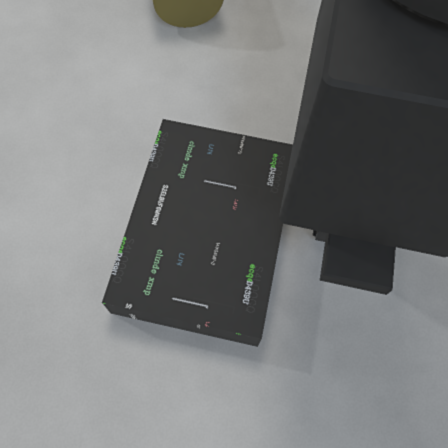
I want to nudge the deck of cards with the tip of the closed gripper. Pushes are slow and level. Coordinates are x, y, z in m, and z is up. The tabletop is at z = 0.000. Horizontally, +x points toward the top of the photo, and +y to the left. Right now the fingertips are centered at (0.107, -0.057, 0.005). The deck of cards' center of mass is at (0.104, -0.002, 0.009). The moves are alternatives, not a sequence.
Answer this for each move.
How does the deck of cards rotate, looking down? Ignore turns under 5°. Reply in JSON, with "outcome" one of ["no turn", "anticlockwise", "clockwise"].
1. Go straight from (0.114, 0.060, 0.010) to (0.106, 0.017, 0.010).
{"outcome": "no turn"}
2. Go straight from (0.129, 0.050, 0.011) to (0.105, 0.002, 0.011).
{"outcome": "no turn"}
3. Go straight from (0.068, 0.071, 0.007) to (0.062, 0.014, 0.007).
{"outcome": "anticlockwise"}
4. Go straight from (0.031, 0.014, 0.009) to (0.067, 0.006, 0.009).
{"outcome": "no turn"}
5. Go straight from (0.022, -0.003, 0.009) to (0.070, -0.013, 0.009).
{"outcome": "anticlockwise"}
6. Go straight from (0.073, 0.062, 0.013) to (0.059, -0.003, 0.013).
{"outcome": "anticlockwise"}
